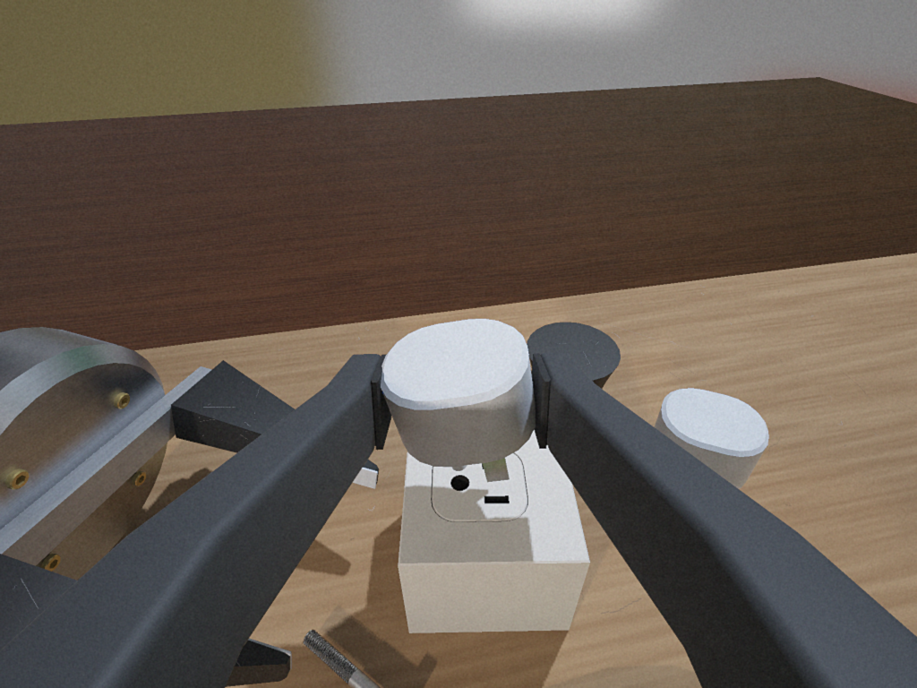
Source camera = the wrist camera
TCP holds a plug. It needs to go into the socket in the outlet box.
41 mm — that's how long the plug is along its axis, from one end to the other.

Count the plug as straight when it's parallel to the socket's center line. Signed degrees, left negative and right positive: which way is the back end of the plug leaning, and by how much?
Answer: -10°

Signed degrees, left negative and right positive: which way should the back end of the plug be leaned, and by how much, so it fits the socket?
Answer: +10°

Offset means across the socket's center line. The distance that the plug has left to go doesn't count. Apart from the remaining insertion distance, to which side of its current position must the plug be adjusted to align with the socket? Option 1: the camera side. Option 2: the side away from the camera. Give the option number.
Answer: 2

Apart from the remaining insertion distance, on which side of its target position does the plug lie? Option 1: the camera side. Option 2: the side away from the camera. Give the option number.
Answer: 1
